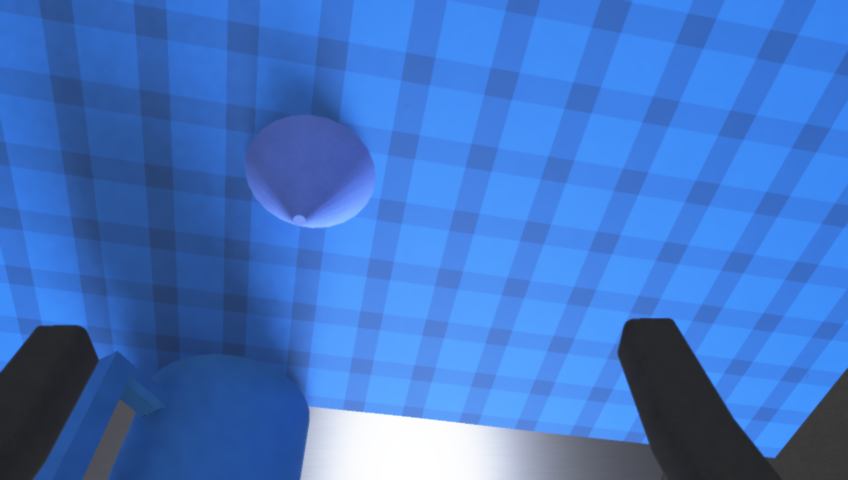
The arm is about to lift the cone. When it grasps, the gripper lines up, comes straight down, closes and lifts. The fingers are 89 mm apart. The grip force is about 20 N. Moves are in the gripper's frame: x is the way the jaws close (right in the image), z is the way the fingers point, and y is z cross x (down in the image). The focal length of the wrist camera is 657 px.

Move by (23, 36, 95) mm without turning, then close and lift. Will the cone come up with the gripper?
No.

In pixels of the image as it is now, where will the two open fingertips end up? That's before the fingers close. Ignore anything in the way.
(316, 211) and (596, 208)

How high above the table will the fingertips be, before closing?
17 mm
